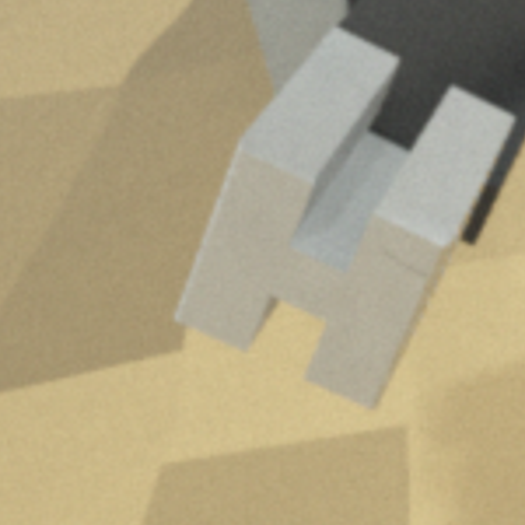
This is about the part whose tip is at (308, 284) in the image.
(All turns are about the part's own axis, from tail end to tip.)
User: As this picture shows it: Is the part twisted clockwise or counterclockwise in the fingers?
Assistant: clockwise

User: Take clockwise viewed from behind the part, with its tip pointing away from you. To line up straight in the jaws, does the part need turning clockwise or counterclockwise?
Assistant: clockwise

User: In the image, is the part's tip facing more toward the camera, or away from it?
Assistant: toward
